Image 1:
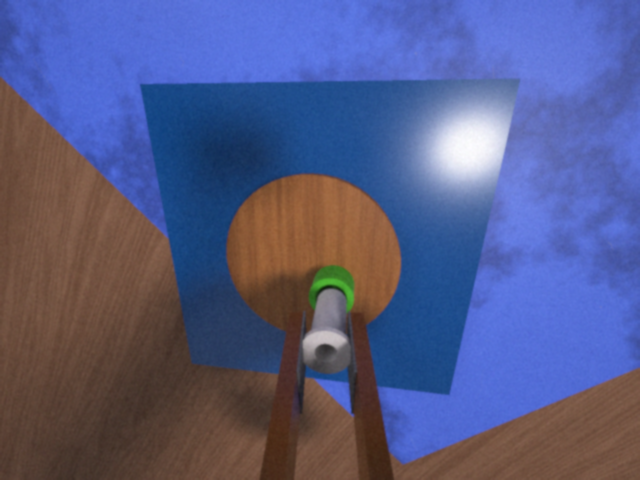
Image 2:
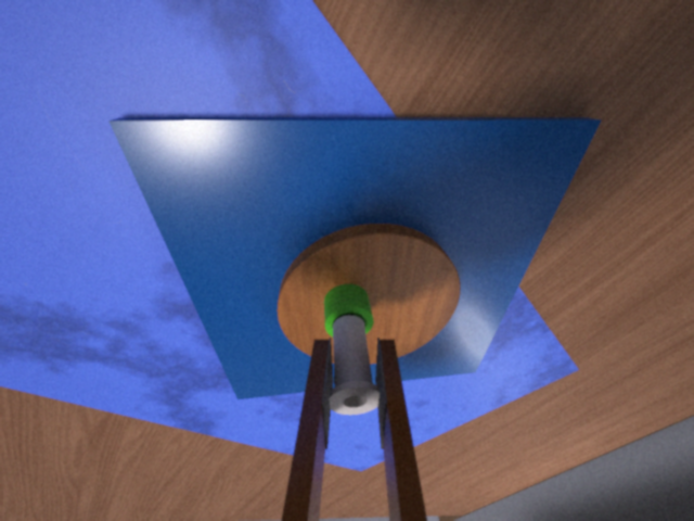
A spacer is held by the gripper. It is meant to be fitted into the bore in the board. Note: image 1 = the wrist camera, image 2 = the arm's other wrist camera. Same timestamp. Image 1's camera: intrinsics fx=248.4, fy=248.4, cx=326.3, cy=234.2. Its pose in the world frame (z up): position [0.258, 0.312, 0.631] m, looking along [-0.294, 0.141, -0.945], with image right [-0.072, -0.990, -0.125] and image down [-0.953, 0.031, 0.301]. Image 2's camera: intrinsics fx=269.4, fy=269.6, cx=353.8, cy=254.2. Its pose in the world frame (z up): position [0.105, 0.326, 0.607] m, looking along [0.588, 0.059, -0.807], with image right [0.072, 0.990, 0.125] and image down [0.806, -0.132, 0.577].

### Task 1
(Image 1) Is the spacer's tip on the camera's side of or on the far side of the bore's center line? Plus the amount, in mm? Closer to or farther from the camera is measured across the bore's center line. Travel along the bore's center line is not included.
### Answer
far side, 0.6 mm
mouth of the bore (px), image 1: [331, 298]
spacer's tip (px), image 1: [331, 301]
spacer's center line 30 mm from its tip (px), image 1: [326, 350]
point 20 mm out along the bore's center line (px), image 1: [325, 327]
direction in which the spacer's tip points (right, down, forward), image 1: [0.08, -0.30, 0.95]
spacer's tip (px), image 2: [348, 326]
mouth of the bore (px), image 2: [349, 324]
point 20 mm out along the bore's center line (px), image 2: [355, 367]
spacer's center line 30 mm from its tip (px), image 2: [354, 398]
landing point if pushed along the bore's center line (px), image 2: [348, 323]
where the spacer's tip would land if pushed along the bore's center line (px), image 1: [332, 300]
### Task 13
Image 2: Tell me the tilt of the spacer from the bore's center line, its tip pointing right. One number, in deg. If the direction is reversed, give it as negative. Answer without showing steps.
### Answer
+2
